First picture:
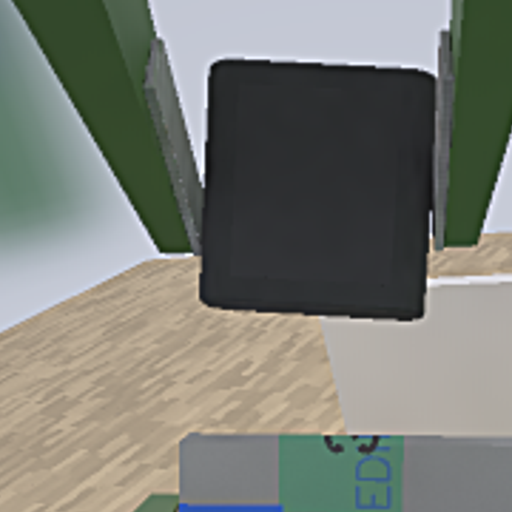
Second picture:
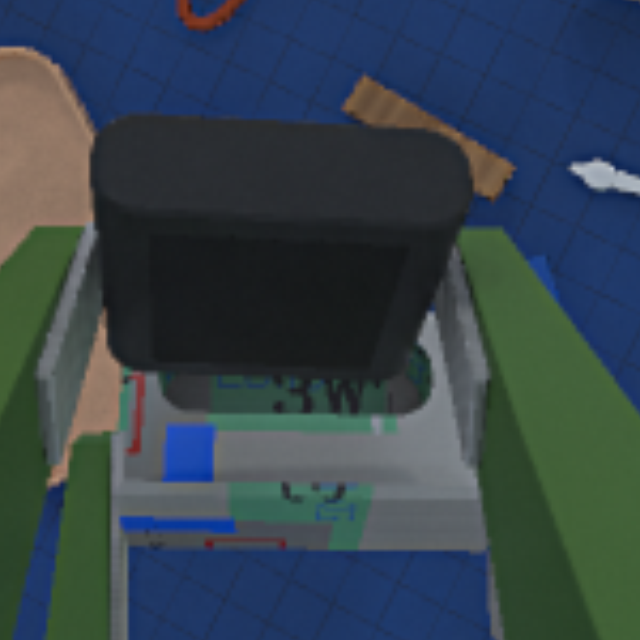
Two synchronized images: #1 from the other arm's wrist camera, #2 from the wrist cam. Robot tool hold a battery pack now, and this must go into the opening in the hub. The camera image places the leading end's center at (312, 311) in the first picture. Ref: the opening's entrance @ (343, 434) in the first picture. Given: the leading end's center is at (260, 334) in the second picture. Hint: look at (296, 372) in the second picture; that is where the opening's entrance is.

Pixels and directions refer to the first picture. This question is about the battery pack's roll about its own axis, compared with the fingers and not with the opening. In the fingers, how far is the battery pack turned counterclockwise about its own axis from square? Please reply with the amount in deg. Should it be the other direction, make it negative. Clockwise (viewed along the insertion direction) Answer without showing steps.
0.0
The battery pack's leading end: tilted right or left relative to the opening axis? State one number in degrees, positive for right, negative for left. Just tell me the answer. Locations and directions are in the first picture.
-3.0
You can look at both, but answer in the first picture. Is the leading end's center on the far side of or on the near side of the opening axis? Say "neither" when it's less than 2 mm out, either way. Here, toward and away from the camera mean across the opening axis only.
near side
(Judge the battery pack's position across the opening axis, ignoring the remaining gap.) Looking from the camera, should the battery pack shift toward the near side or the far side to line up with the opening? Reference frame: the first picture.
Far side
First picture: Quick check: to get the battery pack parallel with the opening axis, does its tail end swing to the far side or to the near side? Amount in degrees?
far side, 0.3°
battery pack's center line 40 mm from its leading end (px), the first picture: (323, 117)
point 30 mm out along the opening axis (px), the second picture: (302, 294)
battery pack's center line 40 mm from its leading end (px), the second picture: (279, 201)
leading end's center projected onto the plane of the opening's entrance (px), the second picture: (258, 400)
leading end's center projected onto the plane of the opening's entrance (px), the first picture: (311, 434)
